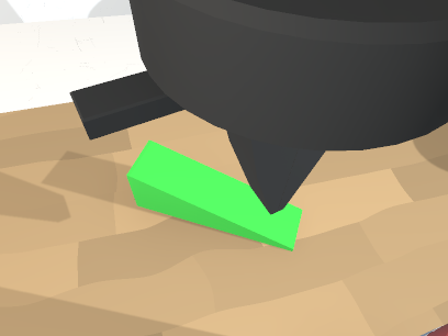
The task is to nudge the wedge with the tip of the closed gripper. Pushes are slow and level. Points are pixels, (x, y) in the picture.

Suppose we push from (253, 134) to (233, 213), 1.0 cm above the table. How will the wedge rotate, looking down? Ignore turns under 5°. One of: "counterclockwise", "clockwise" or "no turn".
clockwise

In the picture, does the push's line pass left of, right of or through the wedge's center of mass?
Right of it

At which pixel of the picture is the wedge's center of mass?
(198, 193)
